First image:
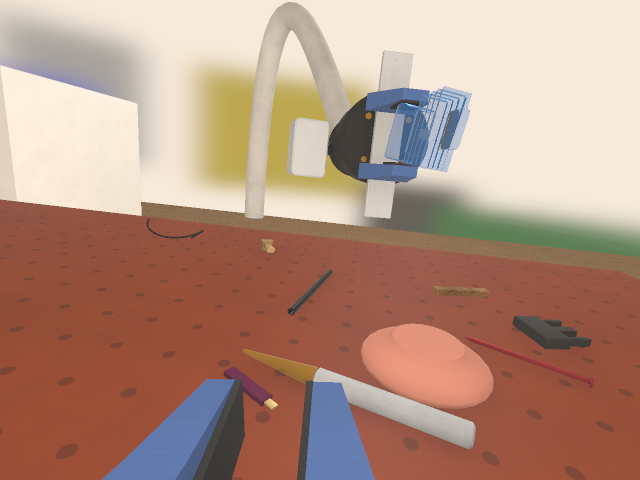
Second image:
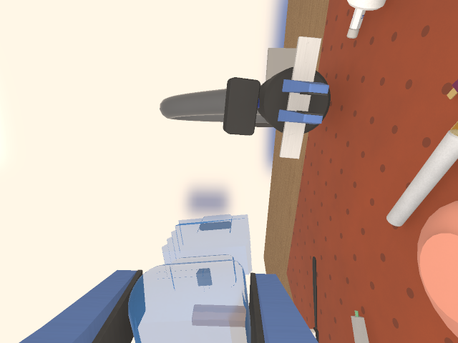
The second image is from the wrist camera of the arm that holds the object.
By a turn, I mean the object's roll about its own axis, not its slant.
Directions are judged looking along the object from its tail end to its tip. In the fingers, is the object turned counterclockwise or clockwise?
Counterclockwise
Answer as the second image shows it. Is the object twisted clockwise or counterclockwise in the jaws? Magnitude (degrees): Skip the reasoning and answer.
Counterclockwise, 8 deg
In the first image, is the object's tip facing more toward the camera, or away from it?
Toward
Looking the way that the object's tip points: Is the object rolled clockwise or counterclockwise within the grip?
Counterclockwise
